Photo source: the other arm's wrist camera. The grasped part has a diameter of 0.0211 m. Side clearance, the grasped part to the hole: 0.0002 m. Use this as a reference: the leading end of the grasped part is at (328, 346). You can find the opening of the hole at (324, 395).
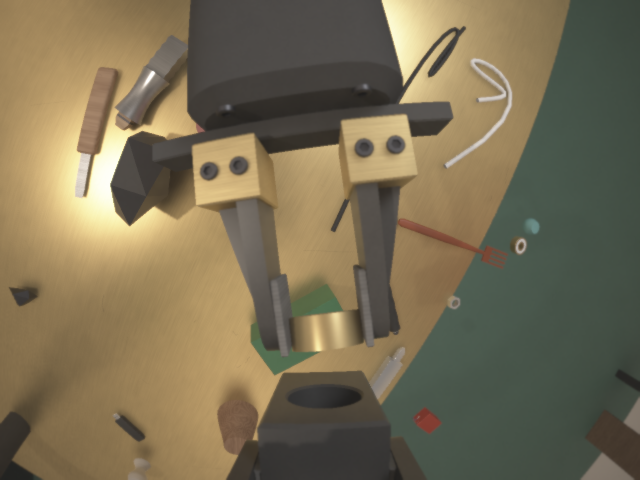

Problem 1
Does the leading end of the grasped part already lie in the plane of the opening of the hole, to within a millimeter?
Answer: no

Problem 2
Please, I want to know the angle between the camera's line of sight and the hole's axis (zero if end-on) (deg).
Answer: 71

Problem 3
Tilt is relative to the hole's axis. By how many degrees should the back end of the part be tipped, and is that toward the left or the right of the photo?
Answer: 6°, toward the right.

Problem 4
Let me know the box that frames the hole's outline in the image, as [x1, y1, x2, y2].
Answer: [287, 384, 361, 407]

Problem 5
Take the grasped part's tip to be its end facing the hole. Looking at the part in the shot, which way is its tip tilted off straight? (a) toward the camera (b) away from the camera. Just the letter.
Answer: a

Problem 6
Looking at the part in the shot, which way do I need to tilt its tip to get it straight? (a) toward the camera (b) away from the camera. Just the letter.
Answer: b

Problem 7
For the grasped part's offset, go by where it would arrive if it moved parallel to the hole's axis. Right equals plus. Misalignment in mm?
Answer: 1 mm

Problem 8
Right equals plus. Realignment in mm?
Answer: -1 mm

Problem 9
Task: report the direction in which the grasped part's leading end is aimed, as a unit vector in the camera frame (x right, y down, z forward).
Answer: [0.12, 0.96, -0.24]

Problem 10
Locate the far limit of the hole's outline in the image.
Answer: (324, 384)

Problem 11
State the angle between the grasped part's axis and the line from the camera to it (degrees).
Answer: 85

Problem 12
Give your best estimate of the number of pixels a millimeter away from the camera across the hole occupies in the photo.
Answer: 1.1

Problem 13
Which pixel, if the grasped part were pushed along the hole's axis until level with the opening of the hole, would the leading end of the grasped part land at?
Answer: (329, 393)

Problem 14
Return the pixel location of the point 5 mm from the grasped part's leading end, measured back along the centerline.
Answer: (326, 329)
